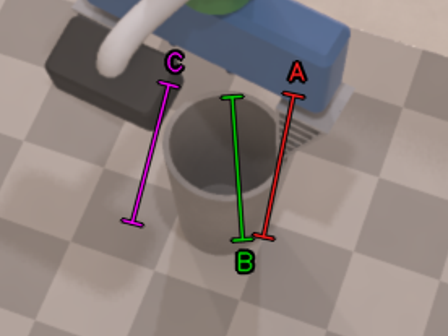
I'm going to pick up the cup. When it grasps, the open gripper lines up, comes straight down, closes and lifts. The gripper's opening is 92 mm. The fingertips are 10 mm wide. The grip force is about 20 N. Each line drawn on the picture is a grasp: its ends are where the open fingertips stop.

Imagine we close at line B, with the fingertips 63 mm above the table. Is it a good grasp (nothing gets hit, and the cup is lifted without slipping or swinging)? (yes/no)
yes
